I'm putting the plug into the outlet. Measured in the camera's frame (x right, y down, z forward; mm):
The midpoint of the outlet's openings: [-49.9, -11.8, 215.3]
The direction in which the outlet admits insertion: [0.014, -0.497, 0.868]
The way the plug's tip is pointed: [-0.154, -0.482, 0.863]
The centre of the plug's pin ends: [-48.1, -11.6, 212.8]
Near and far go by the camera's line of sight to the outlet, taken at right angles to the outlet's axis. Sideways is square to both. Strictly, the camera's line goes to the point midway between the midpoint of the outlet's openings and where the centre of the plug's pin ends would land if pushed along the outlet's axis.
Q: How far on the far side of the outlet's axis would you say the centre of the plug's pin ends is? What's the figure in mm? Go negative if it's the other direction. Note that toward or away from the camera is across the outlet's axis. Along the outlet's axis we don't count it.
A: -2
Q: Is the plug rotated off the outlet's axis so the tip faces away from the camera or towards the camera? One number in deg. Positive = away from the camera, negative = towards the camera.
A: 5
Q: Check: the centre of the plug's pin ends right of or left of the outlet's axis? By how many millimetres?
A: Right, 1 mm
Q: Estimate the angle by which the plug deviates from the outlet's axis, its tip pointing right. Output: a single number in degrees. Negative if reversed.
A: -8
